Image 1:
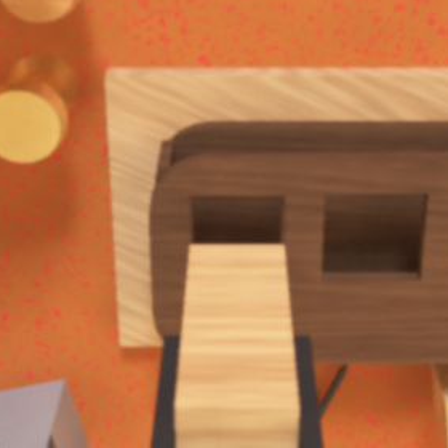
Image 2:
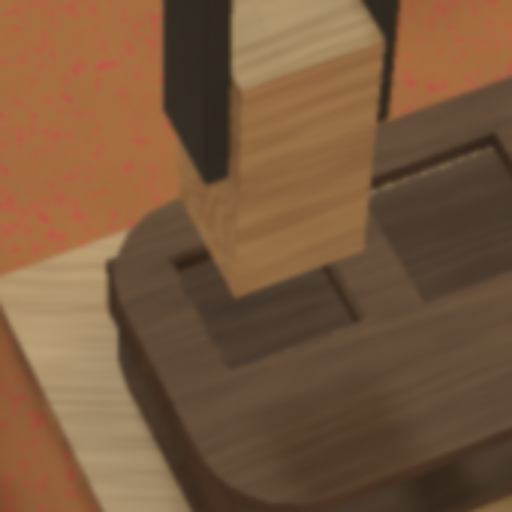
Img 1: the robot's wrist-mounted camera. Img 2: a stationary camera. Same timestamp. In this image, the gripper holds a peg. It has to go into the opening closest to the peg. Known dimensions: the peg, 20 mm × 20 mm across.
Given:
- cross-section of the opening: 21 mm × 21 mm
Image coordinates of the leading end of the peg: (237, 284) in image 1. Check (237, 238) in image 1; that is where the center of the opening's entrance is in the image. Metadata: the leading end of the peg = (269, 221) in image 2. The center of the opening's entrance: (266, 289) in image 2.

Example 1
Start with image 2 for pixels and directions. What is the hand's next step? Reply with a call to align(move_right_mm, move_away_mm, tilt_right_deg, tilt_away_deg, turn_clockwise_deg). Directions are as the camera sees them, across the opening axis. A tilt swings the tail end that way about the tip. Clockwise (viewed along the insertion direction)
align(-0.1, 0.3, 0, 0, 0)
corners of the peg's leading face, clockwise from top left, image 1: (190, 244), (284, 244), (282, 322), (191, 322)
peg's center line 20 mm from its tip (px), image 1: (237, 346)
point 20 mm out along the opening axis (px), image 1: (237, 289)
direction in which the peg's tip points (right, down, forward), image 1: [0.00, -0.35, 0.94]
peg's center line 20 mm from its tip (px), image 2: (274, 136)
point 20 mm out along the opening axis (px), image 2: (269, 209)
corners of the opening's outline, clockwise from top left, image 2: (172, 260), (299, 213), (360, 318), (231, 367)
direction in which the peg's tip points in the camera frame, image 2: [0.02, 0.48, 0.88]
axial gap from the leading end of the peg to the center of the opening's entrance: 18 mm
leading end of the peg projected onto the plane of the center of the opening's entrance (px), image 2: (266, 290)
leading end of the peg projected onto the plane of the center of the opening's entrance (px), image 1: (237, 239)
